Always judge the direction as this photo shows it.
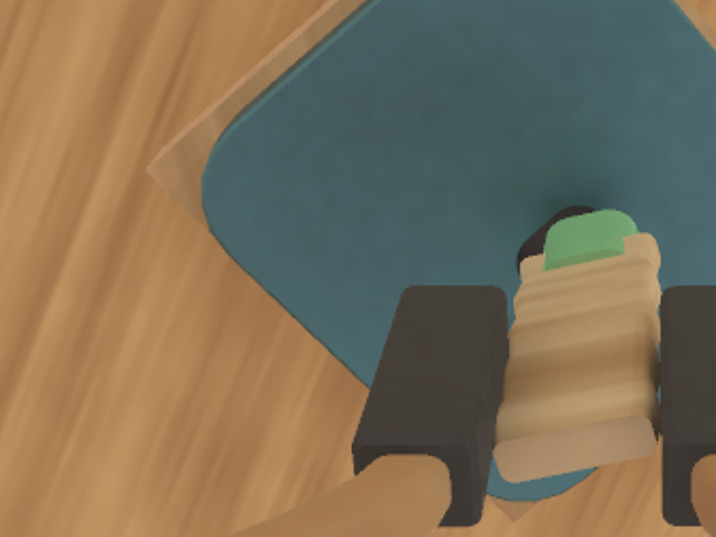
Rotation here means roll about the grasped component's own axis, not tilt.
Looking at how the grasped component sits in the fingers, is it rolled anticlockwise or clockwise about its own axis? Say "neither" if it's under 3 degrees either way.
anticlockwise

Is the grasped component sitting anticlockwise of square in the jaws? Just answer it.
yes
